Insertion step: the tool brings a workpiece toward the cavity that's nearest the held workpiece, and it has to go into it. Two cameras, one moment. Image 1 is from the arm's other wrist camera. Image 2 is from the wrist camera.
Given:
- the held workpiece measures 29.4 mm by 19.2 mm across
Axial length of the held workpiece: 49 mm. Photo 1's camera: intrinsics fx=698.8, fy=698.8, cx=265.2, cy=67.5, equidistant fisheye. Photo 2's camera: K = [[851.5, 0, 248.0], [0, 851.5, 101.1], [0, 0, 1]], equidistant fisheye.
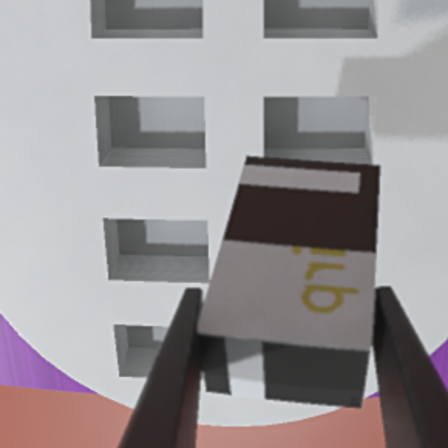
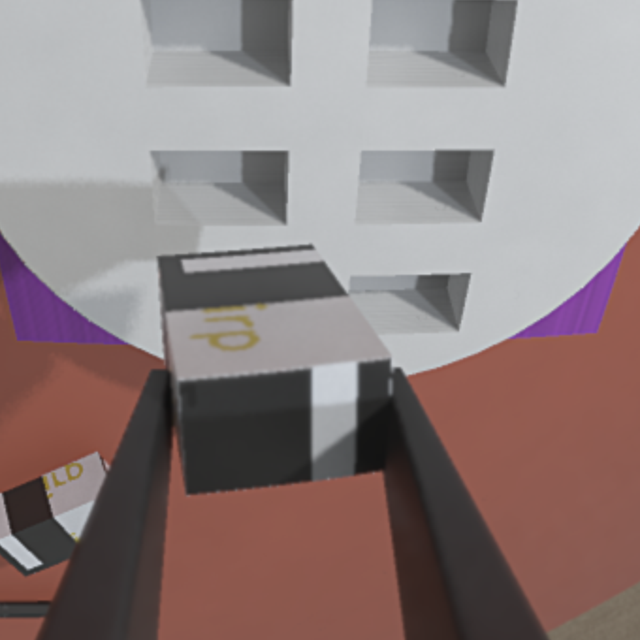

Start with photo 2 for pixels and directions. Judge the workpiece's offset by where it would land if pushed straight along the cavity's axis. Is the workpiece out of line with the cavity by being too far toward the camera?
Yes
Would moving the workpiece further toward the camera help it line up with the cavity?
No
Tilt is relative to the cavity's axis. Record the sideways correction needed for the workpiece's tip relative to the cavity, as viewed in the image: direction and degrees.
Right, 8°
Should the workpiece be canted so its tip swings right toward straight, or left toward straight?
Right
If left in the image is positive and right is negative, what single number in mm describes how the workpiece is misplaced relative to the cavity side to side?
-4.2 mm
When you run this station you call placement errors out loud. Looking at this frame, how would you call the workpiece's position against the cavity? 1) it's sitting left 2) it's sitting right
2
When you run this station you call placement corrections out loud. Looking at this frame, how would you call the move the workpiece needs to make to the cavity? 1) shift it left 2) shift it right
1
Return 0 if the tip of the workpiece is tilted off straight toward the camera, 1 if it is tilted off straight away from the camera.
1
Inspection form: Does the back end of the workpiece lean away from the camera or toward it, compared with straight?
The back end leans 20° toward the camera.
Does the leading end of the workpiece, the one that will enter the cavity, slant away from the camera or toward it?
away
